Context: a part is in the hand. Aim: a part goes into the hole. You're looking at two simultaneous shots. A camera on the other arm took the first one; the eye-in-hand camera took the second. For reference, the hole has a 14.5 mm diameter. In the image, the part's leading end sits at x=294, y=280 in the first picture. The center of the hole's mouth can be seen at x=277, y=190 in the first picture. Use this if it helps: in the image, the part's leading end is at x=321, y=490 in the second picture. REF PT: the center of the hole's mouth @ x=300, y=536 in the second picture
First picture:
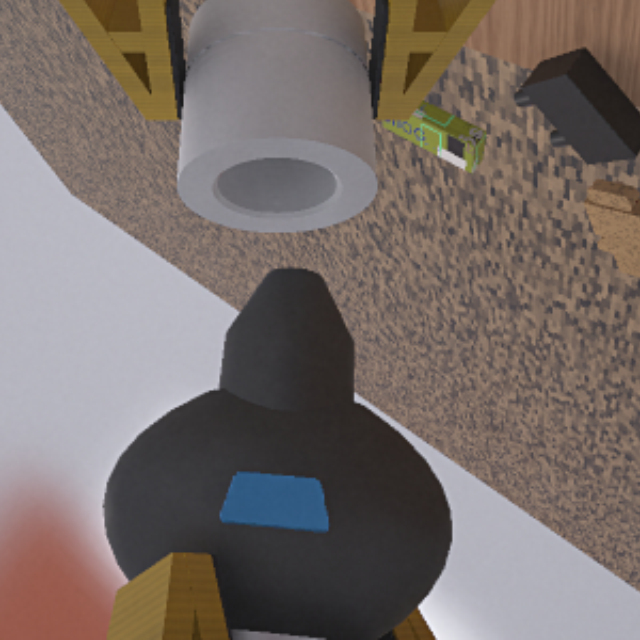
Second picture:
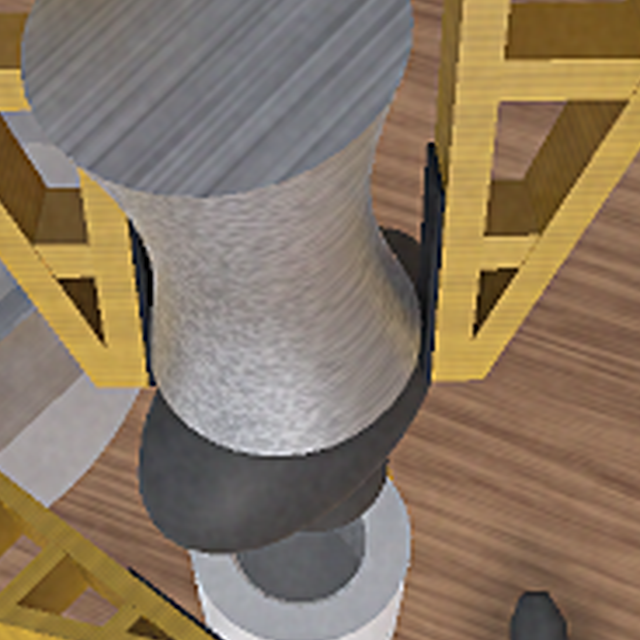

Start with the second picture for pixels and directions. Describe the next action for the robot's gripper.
Swing the part's rear end 5.5° to the right, pivoting on its tip. Shift the part 2.2 mm to the left and 0.8 mm toward the viewer. Then slide it straight in.
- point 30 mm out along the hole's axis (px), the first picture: x=277, y=457
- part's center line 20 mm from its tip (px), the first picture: x=280, y=466
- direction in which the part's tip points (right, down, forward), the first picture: [0.09, -0.81, 0.58]
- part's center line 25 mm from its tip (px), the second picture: x=296, y=381
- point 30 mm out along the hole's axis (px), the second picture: x=299, y=413
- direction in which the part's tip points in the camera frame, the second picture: [0.10, 0.44, 0.89]
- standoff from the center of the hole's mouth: 11.0 mm
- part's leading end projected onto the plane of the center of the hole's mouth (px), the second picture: x=320, y=529
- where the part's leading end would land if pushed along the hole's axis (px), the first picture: x=293, y=194
